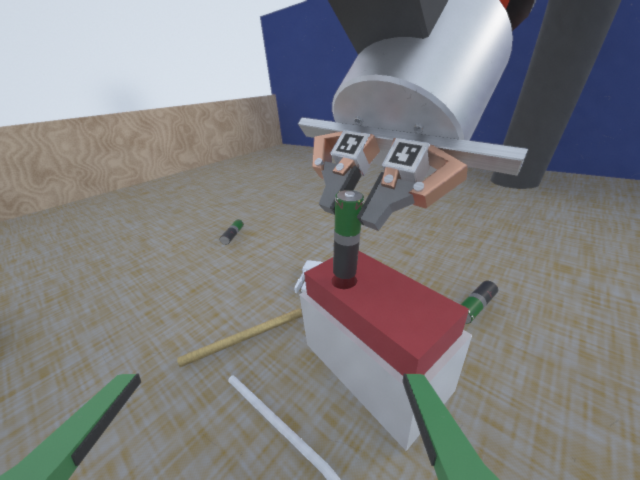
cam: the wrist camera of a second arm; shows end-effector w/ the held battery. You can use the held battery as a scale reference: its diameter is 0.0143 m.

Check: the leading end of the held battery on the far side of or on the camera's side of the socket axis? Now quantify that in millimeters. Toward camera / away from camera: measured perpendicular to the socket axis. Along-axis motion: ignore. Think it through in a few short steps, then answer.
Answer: Tip at (344, 271), socket at (344, 280)
Gap along the axis ≈ 7.3 mm
Pushed straight in, it lands at (344, 281)
Its miss has a component of 0.4 px towards the camera
Scale that way ≈ 1.04 px/mm
Offset = 0.4 / 1.04 = 0.4 mm
Answer: camera's side, 0.4 mm
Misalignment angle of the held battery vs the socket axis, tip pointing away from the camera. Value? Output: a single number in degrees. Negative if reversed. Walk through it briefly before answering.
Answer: Tip at (344, 271)
50 mm back along its center line: (349, 195)
If it were straight, that would be at (341, 193)
The difference has a component of 2.2 px towards the camera
At about 0.73 px/mm, that's 2.2 / 0.73 = 3.0 mm
Its rear end leans asin(3.0 / 50) = 3° that way, so its tip points away from the camera
Answer: 3
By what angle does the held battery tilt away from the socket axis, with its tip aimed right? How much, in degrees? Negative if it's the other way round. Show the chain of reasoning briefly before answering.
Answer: Tip at (344, 271)
50 mm back along its center line: (349, 195)
If it were straight, that would be at (341, 193)
The difference has a component of 8.1 px right
At about 1.99 px/mm, that's 8.1 / 1.99 = 4.1 mm
Its rear end leans asin(4.1 / 50) = 5° that way, so its tip points left
Answer: -5
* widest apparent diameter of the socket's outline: 26 px
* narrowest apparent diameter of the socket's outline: 17 px
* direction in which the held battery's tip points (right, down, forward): [0.00, 0.83, 0.56]
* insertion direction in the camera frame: [0.08, 0.86, 0.51]
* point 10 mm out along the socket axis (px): (343, 267)
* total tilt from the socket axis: 6°
